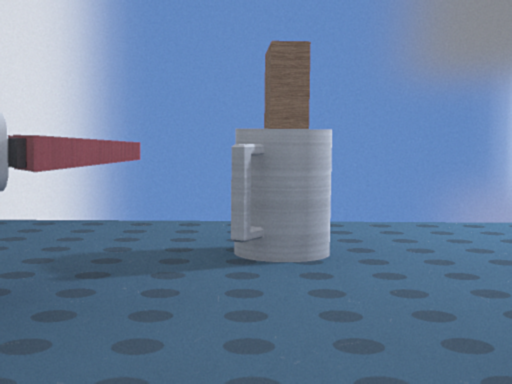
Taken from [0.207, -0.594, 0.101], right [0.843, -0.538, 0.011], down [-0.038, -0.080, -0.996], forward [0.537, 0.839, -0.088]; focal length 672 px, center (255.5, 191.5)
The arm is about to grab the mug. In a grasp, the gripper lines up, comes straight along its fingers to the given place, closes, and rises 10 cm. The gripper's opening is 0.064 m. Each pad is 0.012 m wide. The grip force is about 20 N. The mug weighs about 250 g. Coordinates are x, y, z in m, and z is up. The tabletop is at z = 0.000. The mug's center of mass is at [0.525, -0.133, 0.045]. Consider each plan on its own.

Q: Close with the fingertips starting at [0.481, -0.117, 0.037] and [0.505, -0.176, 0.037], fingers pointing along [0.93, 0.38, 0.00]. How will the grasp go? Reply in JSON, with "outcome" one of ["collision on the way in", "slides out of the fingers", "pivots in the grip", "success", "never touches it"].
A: {"outcome": "success"}

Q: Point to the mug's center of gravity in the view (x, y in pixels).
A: [278, 200]

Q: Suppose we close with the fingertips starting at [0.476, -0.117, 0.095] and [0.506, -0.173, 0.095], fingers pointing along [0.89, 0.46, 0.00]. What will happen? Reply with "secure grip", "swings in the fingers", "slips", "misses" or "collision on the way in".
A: secure grip

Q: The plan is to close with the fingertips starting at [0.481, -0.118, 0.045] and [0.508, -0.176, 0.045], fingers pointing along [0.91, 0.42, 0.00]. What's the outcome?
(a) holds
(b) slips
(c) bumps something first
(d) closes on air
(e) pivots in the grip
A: a

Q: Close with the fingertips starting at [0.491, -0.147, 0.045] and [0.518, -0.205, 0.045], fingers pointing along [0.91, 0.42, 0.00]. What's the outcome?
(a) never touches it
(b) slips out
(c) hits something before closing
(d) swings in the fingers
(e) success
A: c

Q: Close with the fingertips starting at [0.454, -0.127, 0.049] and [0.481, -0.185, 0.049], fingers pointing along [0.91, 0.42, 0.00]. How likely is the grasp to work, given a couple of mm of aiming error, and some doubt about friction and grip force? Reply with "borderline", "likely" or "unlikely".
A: borderline
